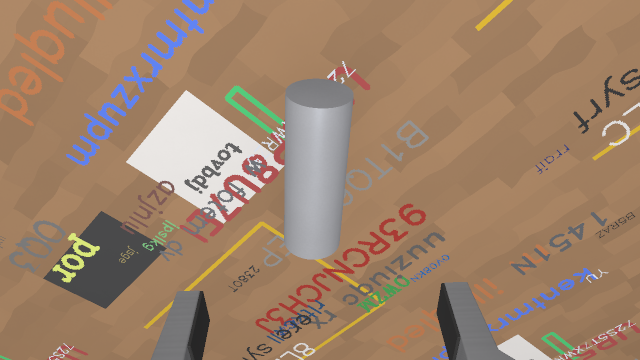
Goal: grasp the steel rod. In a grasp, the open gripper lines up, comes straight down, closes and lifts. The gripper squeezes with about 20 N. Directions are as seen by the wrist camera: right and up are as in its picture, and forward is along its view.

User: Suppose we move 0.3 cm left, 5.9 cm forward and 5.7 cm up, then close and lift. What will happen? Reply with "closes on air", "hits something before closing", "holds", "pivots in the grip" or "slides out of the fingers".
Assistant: holds
